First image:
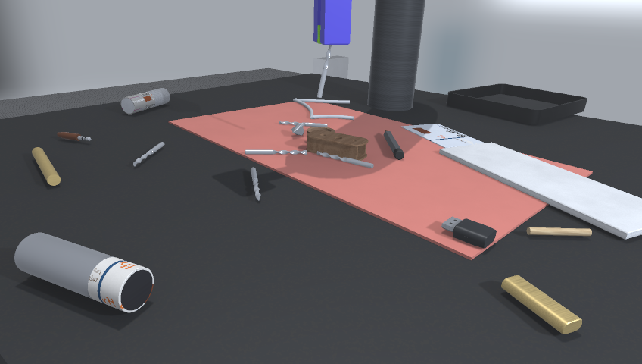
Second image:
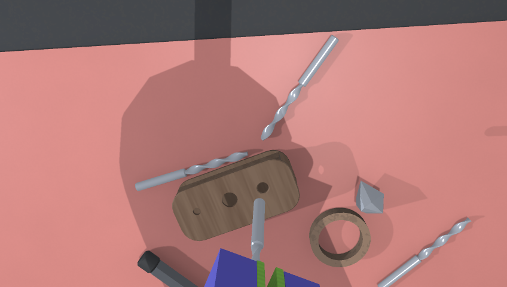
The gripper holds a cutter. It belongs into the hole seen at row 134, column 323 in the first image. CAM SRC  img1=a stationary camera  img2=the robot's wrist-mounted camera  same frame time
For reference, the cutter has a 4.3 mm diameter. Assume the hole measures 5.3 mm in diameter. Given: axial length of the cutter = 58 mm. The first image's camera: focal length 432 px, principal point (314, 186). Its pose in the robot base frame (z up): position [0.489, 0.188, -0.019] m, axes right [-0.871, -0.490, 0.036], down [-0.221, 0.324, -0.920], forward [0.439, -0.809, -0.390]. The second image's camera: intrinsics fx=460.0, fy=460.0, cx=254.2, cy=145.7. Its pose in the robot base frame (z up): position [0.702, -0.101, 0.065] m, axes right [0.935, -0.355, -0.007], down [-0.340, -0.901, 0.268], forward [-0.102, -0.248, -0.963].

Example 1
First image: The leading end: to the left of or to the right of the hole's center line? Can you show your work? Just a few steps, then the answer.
Leading end at (319, 97), hole at (323, 134)
Gap along the axis ≈ 37.6 mm
Pushed straight in, it lands at (317, 136)
Its miss has a component of 5.4 px to the left
Scale that way ≈ 1.03 px/mm
Offset = 5.4 / 1.03 = 5.2 mm
Answer: Left

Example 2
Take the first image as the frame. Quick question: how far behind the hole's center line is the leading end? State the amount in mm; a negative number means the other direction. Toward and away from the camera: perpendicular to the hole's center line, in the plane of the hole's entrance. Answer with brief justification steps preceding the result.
The first image: leading end at (319, 97), hole at (323, 134)
The second image: leading end at (259, 202), hole at (263, 188)
Let g be the gap along the axis, d the offset away from the first image's camera, and s the offset to the right in the first image
s ≈ -5.2 mm
In the first image it looks 34.2 mm out along the axis: 0.96 g + 0.28 d = 34.2
In the second image it looks -1.5 mm across the axis (right is positive): 0.73 d - 0.68 s = -1.5
Solving: g = 37.6 mm, d = -6.9 mm
Answer: -6.9

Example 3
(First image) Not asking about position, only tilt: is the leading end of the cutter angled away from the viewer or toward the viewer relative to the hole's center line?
Toward
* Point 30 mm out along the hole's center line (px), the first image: (324, 104)
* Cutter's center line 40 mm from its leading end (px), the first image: (328, 53)
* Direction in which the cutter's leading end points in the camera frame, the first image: [-0.21, 0.94, 0.28]
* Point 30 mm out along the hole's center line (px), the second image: (263, 214)
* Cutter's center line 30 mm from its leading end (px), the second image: (256, 254)
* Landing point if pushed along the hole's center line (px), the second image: (259, 170)
